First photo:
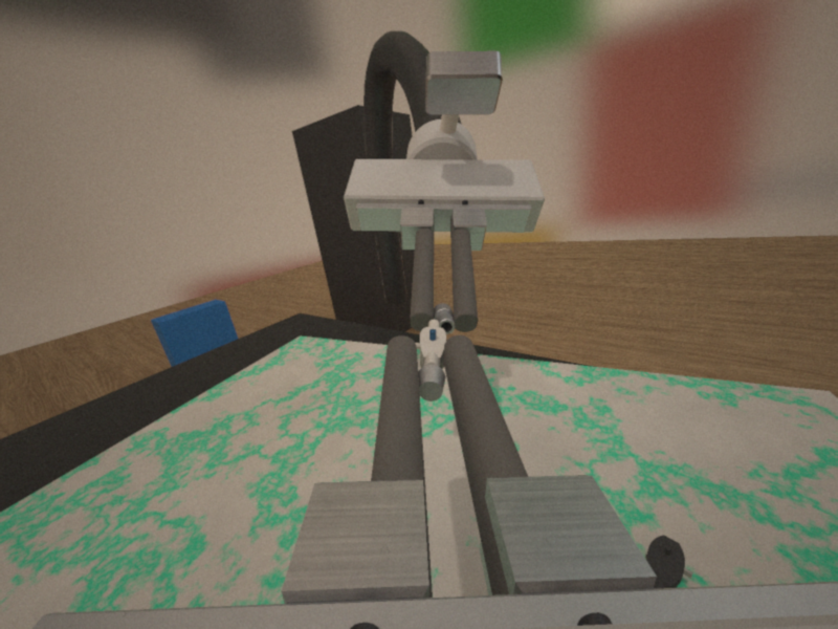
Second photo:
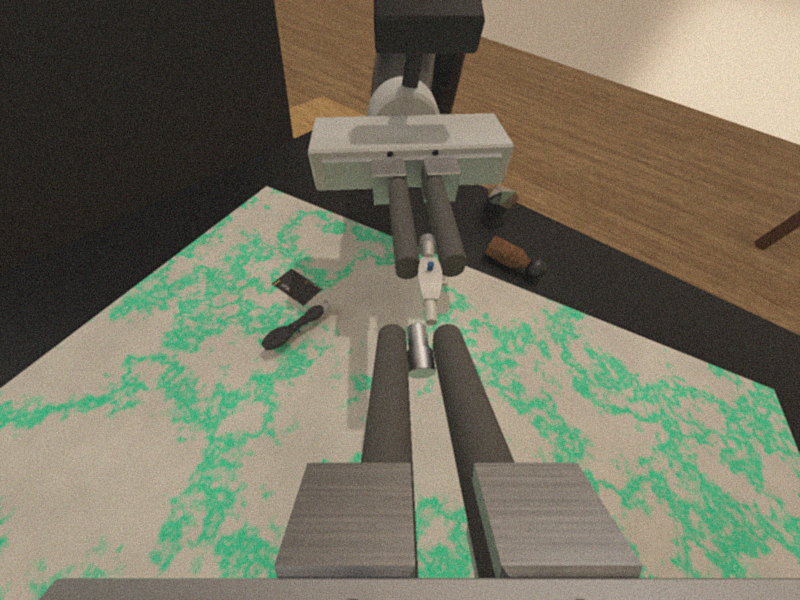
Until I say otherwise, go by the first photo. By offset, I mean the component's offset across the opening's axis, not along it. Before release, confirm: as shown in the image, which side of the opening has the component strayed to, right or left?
Left

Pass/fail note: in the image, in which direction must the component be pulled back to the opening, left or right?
Right

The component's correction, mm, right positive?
7 mm

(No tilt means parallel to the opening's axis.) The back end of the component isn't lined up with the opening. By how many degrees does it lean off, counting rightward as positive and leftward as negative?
-6°

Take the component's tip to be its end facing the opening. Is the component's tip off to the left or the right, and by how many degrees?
The right, 6°

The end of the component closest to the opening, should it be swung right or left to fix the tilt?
It should be swung left.

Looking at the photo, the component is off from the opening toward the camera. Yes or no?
Yes

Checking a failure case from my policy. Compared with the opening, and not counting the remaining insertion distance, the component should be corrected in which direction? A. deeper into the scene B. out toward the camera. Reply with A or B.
A

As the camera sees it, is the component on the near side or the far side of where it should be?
the near side
